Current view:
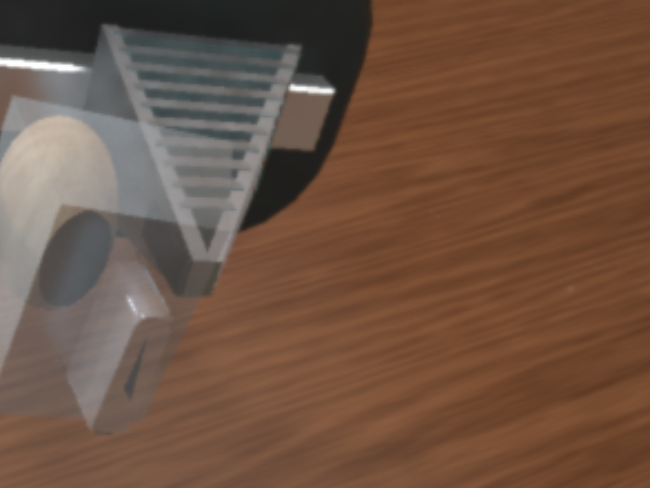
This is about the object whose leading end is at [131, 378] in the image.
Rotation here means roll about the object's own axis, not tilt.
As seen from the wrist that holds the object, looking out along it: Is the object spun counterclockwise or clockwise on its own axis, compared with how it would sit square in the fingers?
counterclockwise
